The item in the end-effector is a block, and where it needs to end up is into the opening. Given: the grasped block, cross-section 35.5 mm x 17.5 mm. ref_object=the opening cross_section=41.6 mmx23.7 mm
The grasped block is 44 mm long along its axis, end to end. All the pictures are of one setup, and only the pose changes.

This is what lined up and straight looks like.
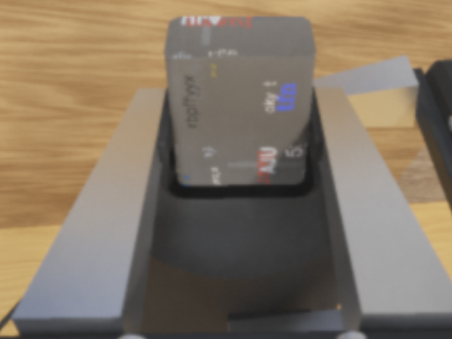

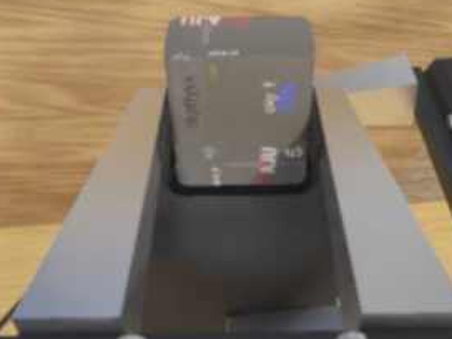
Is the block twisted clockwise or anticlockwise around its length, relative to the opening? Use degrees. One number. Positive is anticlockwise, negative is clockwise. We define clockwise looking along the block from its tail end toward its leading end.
0
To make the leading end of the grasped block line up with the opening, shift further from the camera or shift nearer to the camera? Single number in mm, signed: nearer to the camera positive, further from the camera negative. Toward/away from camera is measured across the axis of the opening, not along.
-1.0
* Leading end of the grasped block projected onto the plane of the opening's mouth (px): (241, 161)
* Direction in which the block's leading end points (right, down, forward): [0.00, 0.79, 0.61]

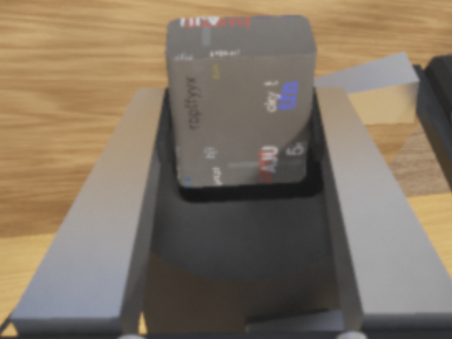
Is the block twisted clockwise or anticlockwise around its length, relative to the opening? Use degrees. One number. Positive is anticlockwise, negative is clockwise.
0
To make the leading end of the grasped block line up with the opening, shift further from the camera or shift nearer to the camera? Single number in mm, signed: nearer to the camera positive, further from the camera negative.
0.7
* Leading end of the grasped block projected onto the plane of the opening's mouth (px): (240, 161)
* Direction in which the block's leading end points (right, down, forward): [-0.01, 0.80, 0.60]

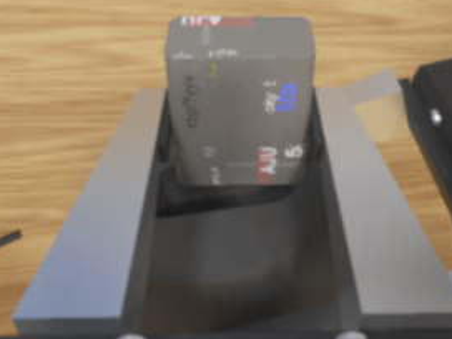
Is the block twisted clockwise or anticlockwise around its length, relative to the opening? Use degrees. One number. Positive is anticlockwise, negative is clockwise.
0
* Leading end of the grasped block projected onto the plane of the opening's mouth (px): (243, 174)
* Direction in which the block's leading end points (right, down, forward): [-0.01, 0.80, 0.60]

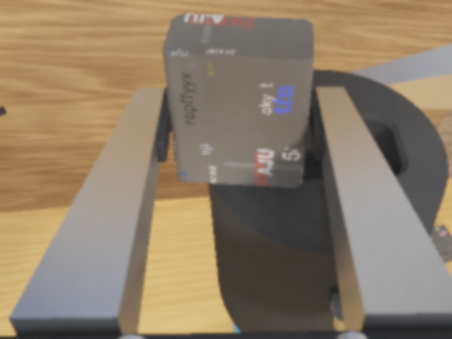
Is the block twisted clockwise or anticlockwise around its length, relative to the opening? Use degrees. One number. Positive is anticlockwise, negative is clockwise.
-5
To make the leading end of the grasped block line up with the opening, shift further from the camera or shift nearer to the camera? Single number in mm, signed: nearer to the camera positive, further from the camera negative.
-11.1
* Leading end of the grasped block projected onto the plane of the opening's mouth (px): (241, 168)
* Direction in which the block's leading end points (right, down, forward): [-0.01, 0.80, 0.60]

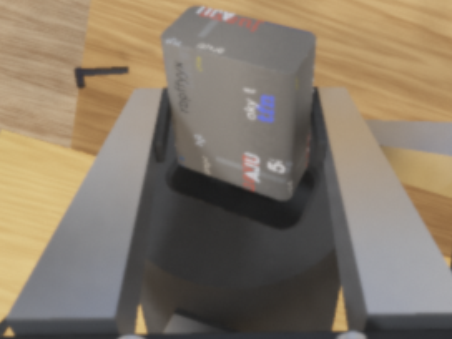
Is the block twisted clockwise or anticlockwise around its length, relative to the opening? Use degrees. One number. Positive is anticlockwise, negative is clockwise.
-1
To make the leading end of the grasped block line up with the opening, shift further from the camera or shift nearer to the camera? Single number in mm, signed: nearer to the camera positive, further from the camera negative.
-2.1
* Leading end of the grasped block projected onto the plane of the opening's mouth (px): (242, 182)
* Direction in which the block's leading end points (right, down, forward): [0.02, 0.79, 0.61]
